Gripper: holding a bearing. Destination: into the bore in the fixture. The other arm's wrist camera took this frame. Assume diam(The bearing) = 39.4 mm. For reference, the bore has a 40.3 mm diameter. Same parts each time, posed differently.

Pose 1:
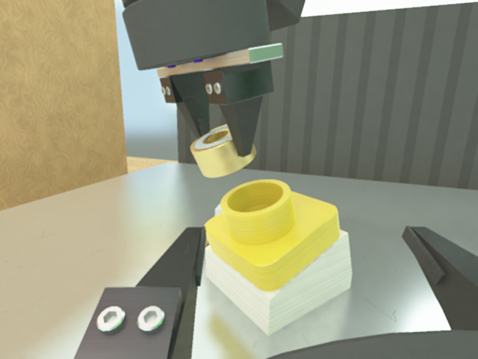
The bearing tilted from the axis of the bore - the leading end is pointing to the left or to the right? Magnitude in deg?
right, 7 degrees

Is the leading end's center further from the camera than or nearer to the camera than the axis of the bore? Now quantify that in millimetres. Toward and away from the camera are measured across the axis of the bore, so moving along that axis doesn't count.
further, 6.8 mm

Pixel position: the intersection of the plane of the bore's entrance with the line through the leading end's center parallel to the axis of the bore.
(238,195)

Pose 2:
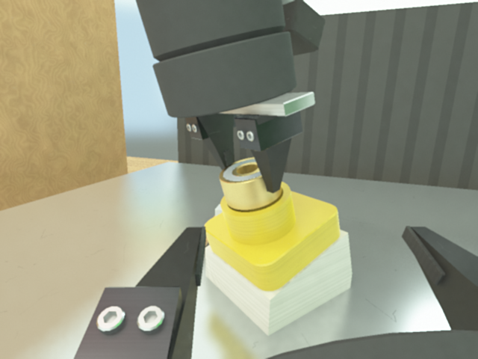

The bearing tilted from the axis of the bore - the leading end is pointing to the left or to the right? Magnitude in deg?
0 degrees

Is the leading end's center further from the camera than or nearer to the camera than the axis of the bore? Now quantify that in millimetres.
nearer, 0.2 mm

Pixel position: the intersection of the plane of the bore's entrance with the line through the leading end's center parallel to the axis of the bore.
(254,196)

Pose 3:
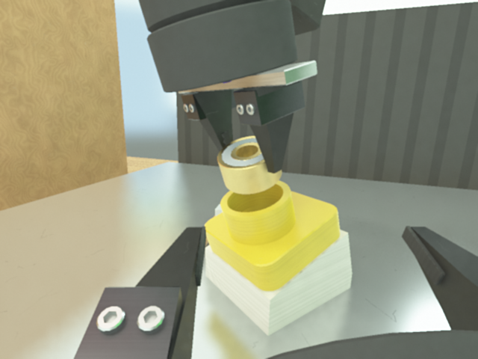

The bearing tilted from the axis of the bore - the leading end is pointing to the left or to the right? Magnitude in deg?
0 degrees

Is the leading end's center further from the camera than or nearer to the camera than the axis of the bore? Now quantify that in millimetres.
further, 0.7 mm

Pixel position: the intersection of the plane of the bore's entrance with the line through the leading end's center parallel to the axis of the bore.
(257,194)

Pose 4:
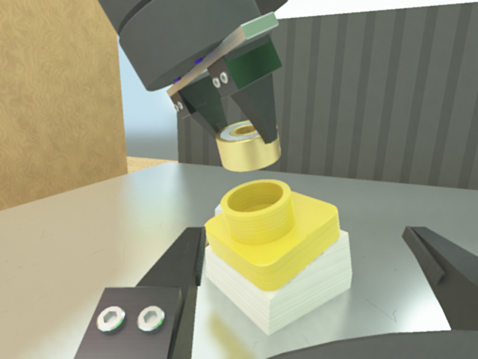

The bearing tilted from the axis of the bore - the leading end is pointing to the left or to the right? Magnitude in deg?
left, 2 degrees

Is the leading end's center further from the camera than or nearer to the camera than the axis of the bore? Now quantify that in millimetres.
further, 2.5 mm

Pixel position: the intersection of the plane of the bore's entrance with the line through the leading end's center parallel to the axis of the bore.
(259,193)

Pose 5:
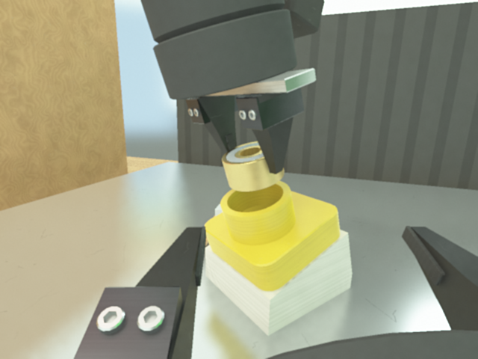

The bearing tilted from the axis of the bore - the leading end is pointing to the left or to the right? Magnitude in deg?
0 degrees

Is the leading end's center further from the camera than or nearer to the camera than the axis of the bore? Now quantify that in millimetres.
further, 5.5 mm

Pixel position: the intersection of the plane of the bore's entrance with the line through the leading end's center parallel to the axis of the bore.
(259,191)

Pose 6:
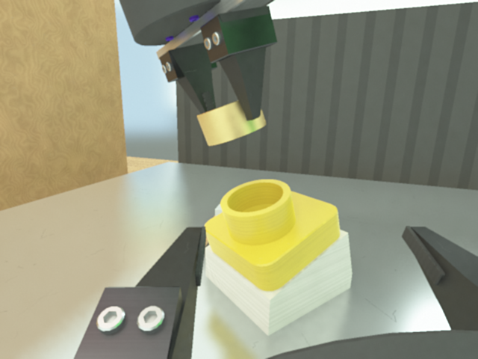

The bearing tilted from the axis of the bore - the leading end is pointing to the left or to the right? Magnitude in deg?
right, 6 degrees

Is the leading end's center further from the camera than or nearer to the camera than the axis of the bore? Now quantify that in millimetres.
further, 2.1 mm

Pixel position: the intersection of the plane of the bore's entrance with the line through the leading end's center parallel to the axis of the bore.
(252,195)
